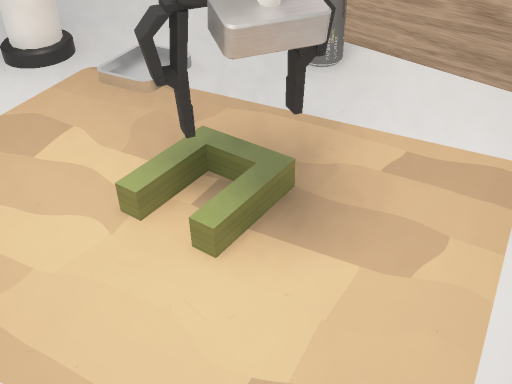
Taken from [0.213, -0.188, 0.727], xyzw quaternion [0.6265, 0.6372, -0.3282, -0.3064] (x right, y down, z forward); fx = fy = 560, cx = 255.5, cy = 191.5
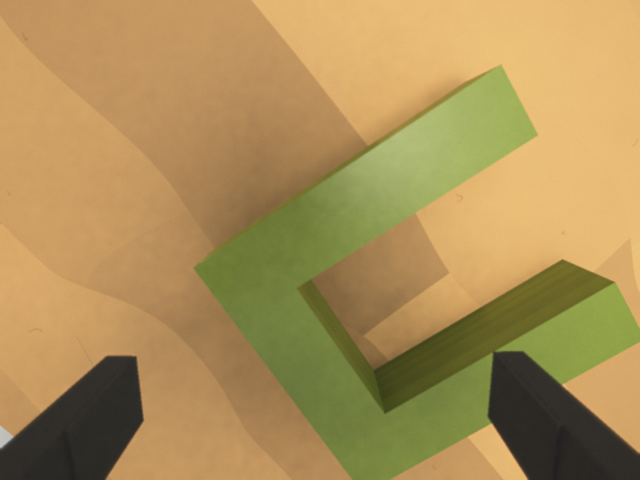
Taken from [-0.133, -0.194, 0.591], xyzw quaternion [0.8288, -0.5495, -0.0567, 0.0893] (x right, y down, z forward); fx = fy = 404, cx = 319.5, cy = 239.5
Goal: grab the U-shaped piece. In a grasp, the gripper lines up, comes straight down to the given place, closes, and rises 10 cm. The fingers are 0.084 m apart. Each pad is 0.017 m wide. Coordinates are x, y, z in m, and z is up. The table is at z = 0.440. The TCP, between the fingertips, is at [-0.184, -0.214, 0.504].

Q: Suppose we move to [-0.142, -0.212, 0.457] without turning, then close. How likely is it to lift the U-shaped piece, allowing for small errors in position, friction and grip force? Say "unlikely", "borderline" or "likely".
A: borderline

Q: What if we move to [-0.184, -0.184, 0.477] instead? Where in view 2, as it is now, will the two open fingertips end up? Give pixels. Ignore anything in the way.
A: [82, 302] and [363, 299]

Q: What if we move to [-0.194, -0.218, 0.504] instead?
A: [143, 429] and [484, 425]
